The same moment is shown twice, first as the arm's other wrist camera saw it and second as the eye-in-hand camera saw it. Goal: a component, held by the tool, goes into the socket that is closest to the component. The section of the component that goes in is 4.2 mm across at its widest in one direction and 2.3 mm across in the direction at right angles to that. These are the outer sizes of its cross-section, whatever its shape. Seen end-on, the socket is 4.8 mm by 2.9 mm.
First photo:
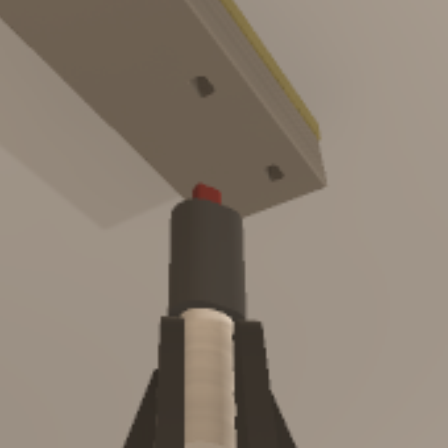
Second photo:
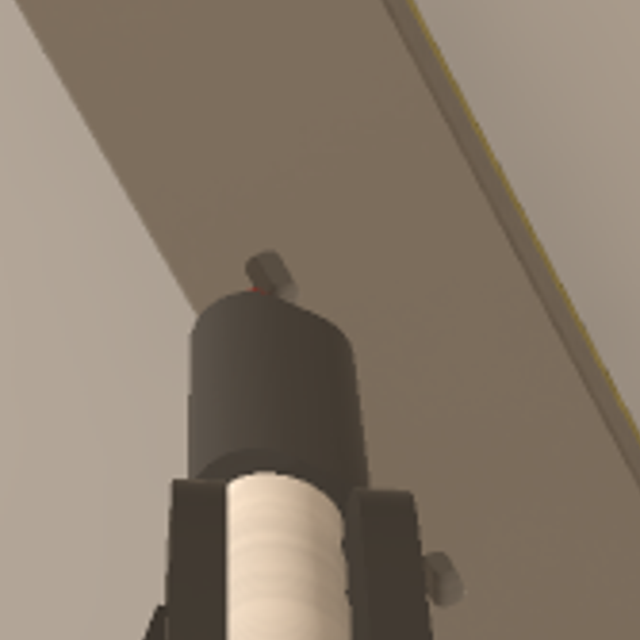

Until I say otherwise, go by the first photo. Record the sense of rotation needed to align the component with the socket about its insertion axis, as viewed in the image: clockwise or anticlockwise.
clockwise
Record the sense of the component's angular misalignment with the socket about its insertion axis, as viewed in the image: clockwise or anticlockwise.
anticlockwise
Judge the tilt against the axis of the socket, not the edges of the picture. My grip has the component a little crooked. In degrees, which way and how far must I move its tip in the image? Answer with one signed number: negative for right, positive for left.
5°
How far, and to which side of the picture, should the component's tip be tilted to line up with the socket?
5° to the left
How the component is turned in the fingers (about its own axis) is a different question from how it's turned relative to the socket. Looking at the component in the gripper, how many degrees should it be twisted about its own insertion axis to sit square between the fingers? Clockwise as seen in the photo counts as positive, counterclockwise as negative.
-24°
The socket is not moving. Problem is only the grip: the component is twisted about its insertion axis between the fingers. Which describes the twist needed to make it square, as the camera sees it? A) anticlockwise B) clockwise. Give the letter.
A
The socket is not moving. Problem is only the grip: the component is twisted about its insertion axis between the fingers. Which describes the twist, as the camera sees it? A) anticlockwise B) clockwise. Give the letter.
B
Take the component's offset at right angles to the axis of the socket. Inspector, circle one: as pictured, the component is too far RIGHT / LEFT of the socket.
Left
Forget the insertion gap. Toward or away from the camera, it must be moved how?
Toward the camera
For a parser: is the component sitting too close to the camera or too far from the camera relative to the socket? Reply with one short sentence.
It is too far from the camera.
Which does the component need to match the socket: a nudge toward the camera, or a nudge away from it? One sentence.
It needs a nudge toward the camera.
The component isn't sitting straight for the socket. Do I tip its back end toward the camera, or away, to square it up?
Away
